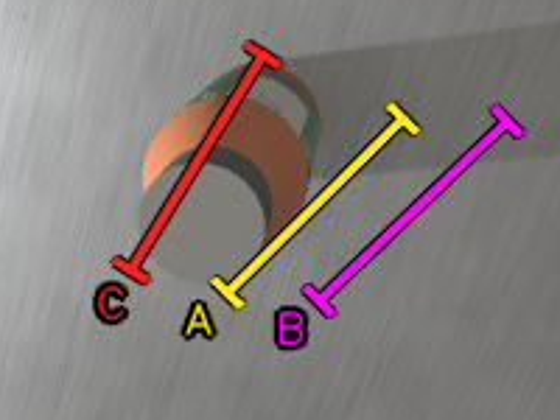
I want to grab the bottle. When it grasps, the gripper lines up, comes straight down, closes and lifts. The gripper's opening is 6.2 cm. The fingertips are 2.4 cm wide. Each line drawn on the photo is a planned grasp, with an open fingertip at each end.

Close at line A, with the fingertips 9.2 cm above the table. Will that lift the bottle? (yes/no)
no
